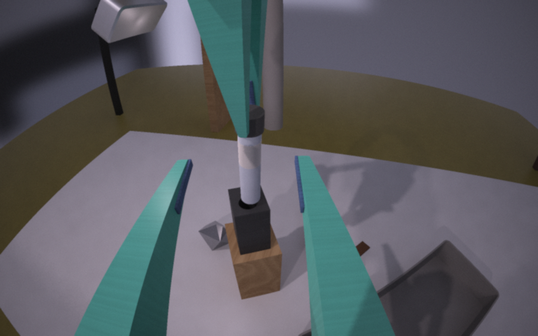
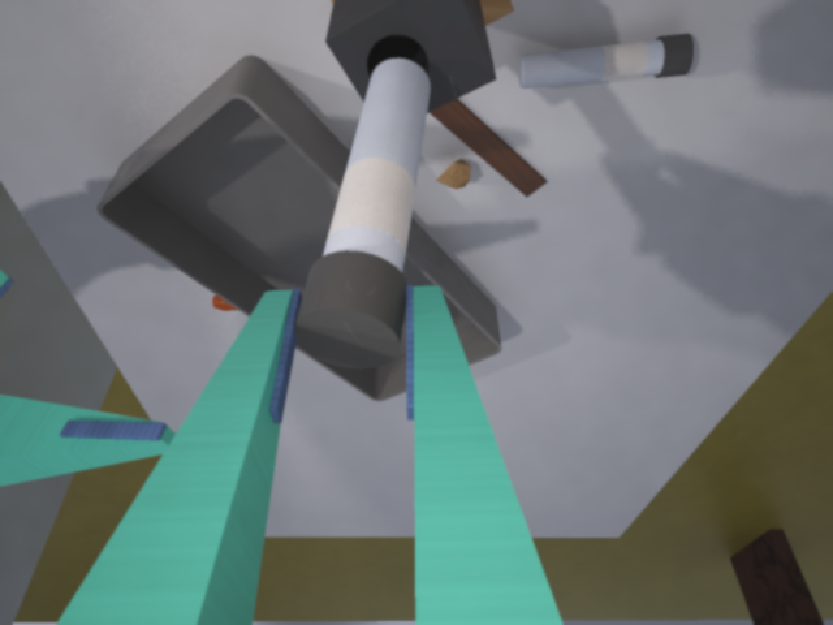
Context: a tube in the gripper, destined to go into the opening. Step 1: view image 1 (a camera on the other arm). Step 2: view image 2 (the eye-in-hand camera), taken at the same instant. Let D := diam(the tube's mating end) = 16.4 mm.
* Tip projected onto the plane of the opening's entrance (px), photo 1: (251, 202)
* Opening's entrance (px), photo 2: (397, 66)
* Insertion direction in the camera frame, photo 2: [-0.01, -0.76, 0.65]
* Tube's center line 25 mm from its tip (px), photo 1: (250, 177)
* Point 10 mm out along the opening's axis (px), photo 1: (247, 194)
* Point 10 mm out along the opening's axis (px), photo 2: (397, 84)
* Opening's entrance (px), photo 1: (248, 202)
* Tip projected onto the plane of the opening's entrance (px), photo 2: (400, 74)
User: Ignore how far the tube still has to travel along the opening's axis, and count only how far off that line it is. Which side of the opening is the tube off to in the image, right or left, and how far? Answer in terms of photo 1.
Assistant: Right, 2.6 mm
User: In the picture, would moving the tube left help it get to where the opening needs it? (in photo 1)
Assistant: Yes
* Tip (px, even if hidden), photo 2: (400, 85)
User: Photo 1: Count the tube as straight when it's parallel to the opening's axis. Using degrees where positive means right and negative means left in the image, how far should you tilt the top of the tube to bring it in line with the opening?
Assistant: -2°
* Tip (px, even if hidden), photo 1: (250, 197)
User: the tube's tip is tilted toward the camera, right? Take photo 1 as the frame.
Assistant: no
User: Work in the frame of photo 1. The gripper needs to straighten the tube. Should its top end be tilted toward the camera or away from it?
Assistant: away
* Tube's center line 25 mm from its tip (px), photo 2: (388, 142)
